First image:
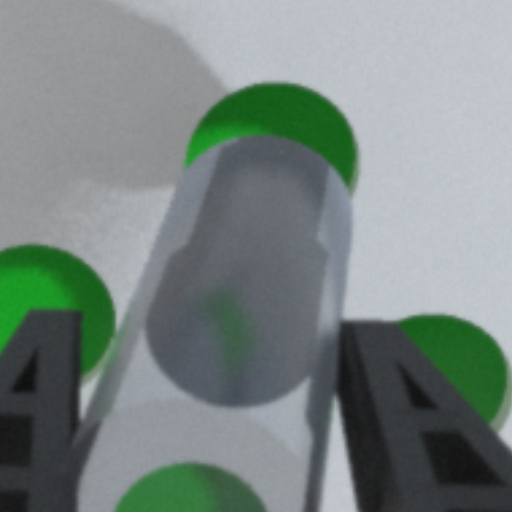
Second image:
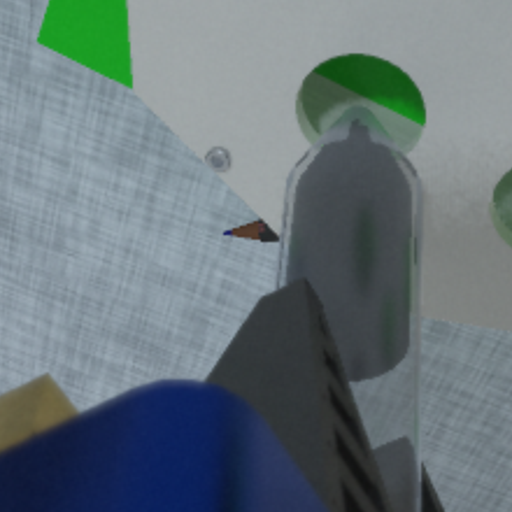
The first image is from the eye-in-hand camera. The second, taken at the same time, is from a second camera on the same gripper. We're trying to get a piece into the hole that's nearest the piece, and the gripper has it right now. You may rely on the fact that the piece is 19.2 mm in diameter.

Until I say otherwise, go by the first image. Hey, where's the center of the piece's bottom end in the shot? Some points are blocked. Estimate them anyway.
(273, 171)

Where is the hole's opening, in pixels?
(271, 167)

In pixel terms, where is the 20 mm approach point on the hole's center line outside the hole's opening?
(290, 211)

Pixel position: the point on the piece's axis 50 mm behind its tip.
(228, 346)

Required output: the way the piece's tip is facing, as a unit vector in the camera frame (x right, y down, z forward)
[0.26, -0.37, 0.89]

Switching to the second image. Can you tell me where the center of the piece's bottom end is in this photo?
(357, 118)

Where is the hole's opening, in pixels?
(359, 112)

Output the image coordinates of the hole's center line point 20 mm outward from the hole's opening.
(331, 185)

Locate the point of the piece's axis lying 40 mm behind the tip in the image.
(345, 307)

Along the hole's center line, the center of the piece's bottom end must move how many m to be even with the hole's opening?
0.0018 m

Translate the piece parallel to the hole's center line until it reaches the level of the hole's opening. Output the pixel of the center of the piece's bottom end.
(360, 112)

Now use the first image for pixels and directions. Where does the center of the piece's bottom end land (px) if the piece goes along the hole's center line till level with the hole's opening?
(271, 167)

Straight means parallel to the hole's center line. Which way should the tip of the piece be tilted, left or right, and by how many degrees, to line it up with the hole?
Left, 10 degrees

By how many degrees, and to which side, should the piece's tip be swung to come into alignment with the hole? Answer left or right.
10 degrees, left

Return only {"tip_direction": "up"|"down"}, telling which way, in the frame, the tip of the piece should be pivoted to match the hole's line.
{"tip_direction": "down"}

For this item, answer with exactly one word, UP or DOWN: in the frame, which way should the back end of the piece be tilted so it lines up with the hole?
UP
